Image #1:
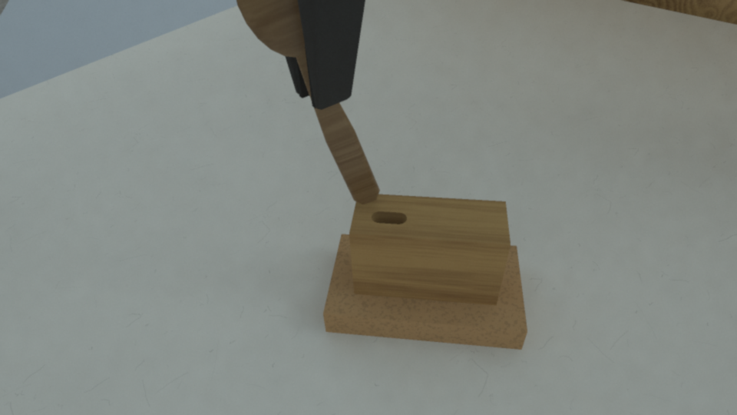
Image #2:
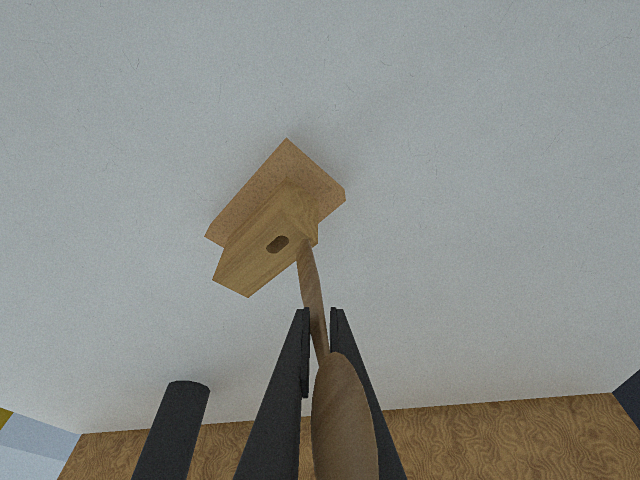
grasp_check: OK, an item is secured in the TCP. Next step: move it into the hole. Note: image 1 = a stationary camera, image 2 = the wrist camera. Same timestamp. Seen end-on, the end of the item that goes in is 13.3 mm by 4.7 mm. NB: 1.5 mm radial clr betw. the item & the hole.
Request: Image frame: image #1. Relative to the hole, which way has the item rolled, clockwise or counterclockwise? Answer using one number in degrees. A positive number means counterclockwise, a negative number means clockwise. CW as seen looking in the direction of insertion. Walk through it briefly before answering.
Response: Across its leading end, its midline runs from [361, 203] to [377, 197]
Matched to the hole, that would run from [361, 201] to [377, 199]
So it's rolled about 17° counterclockwise
Final answer: 17
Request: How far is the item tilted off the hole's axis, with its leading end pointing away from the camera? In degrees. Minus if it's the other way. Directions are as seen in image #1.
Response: 1
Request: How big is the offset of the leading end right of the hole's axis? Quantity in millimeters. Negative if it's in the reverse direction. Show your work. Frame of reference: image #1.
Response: Leading end at [369, 200], hole at [389, 217]
Gap along the axis ≈ 1.3 mm
Pushed straight in, it lands at [369, 202]
Its miss has a component of 19.5 px left
Scale that way ≈ 2.14 px/mm
Offset = 19.5 / 2.14 = 9.1 mm
Final answer: -9.1
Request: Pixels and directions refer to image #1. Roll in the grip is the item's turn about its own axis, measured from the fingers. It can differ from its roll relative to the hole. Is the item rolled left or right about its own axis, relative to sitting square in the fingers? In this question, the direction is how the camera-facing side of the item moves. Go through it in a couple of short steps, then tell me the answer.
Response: Across its leading end, its midline runs from [361, 203] to [377, 197]
Square in the fingers, that would run from [362, 205] to [375, 195]
So it's rolled about 25° left
Final answer: Left
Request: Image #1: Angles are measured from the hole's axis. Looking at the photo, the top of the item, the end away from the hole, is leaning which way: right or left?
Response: left
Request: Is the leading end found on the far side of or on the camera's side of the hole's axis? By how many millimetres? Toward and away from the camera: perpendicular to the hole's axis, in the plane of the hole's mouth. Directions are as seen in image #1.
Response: 10.8 mm to the far side
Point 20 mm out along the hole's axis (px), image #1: [388, 184]
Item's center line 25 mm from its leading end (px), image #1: [351, 161]
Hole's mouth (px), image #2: [277, 244]
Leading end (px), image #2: [302, 245]
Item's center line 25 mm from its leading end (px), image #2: [306, 269]
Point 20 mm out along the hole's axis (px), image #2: [273, 270]
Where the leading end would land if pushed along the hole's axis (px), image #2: [302, 243]
